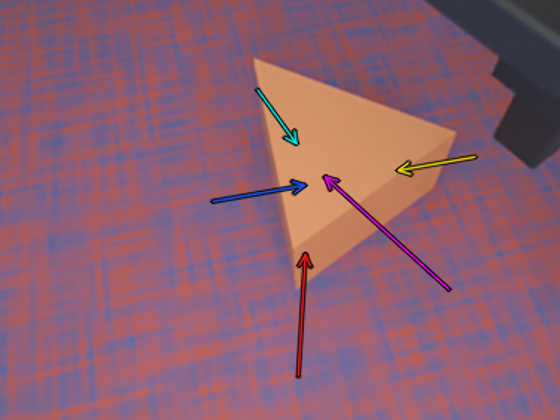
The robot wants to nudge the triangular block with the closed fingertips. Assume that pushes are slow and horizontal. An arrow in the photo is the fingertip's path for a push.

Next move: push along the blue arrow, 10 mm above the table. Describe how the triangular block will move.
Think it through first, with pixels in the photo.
The push goes from (212, 201) to (304, 185).
In the photo, it goes mostly right.
The center of mass is at (331, 170). Projected to the push's height, it's at (330, 181).
The push's line passes through the center of mass.
Pushing right, through the center of mass, slides it with almost no turn.
Answer: It slides along with almost no turn.
